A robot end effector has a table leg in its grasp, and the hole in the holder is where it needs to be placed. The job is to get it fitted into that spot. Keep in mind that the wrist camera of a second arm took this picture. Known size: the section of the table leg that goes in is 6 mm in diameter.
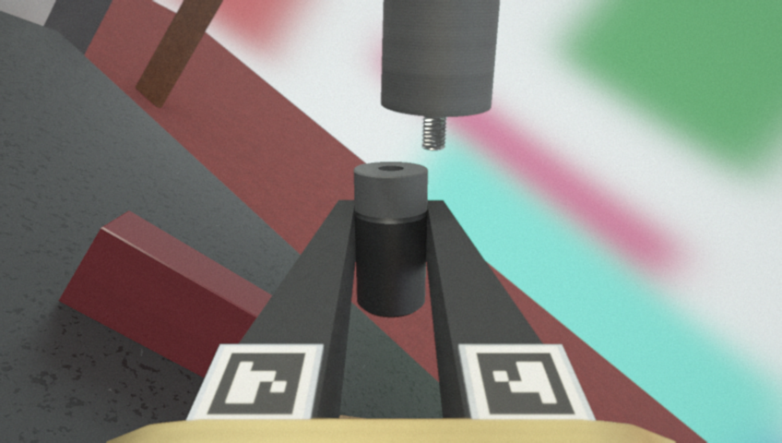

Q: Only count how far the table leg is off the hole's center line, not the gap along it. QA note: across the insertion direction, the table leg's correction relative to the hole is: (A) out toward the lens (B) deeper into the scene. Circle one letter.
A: B
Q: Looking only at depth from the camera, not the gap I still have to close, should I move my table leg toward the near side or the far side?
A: Toward the far side.
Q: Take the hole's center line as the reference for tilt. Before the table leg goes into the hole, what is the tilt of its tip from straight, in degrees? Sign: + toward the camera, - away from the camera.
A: -8°
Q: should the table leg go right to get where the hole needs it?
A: no
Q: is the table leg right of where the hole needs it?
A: yes
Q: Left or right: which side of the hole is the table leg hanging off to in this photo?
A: right
